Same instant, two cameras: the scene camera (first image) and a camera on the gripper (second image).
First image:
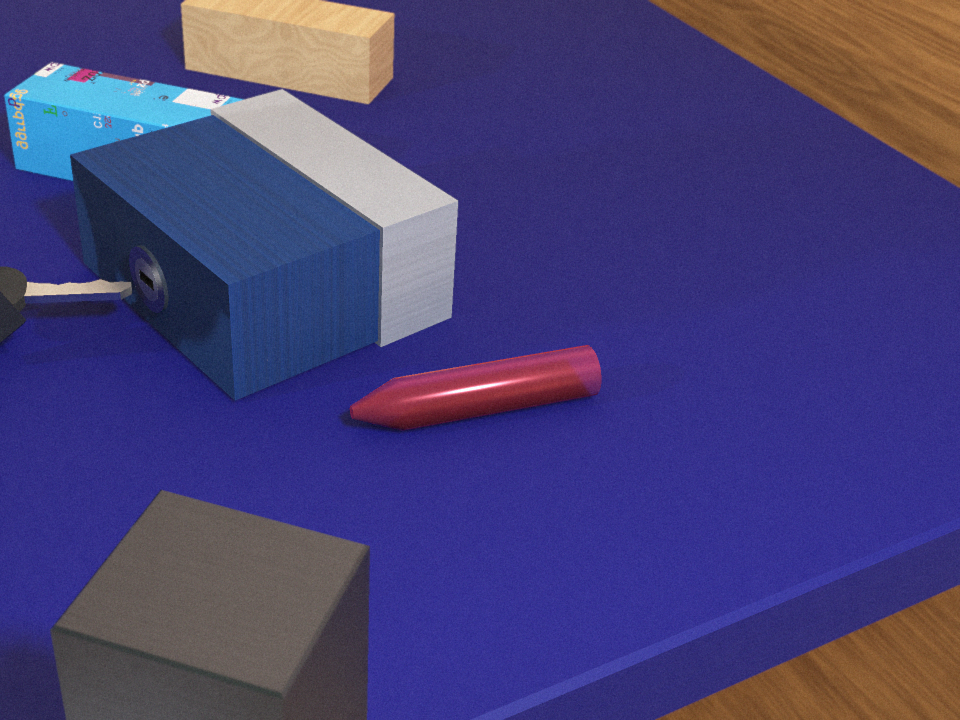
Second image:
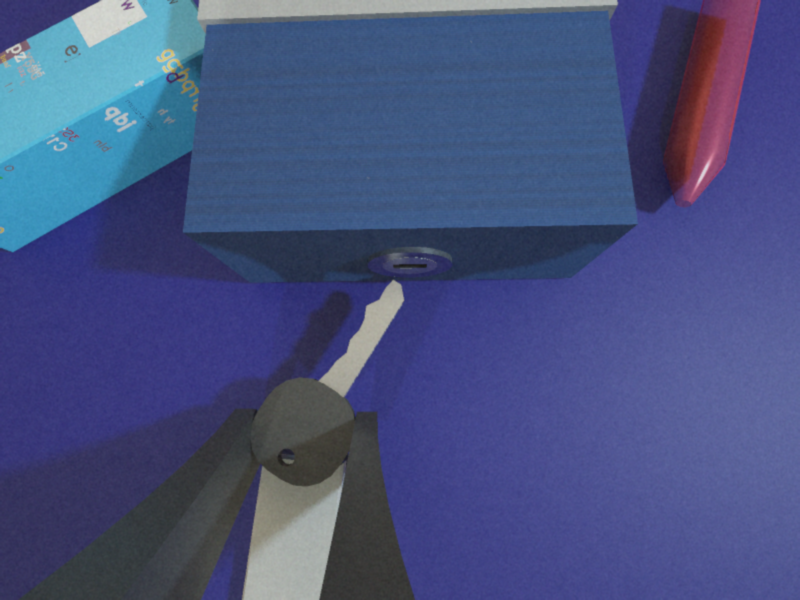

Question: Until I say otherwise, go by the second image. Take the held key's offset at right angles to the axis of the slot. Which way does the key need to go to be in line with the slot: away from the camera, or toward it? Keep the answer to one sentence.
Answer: It needs to go toward the camera.

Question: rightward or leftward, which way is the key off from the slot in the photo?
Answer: leftward

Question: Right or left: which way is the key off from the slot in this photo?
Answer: It's off to the left.

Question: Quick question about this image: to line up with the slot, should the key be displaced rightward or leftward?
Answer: It should be displaced rightward.

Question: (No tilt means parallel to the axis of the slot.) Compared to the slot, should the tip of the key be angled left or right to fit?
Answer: Left.

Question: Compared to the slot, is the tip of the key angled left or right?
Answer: Right.

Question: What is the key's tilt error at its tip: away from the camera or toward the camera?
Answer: The tip is off by 2° toward the camera.

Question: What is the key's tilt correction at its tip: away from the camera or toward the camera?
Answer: The tip needs 2° away from the camera.

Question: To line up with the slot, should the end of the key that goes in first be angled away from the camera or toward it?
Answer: away
